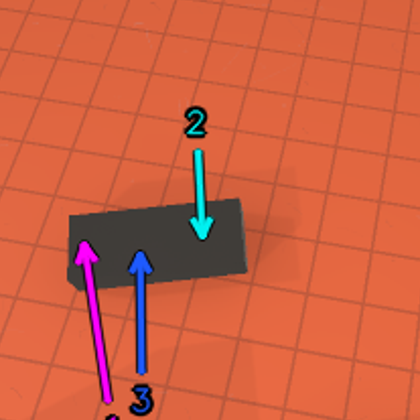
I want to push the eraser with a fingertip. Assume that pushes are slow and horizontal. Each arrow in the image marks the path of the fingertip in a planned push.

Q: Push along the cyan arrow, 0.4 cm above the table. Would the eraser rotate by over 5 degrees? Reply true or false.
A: true
